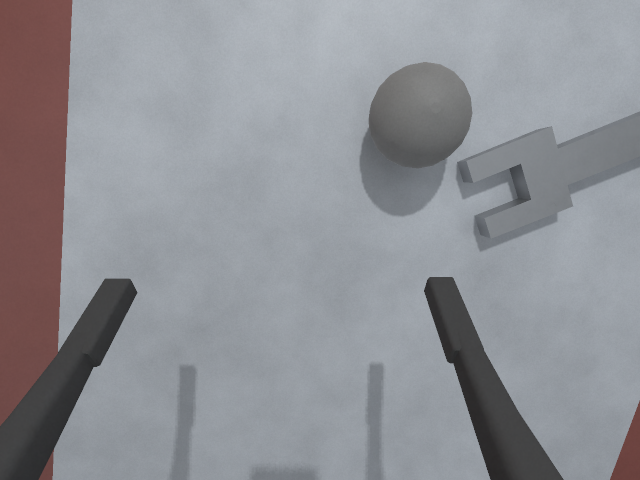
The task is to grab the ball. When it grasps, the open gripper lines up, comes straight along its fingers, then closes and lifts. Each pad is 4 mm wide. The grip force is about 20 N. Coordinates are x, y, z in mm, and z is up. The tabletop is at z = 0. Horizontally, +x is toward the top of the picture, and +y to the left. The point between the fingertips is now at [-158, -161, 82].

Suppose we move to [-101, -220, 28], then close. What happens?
It's held firmly, and lifts cleanly.

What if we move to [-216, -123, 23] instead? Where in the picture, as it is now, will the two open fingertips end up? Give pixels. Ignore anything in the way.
[131, 356] and [310, 355]
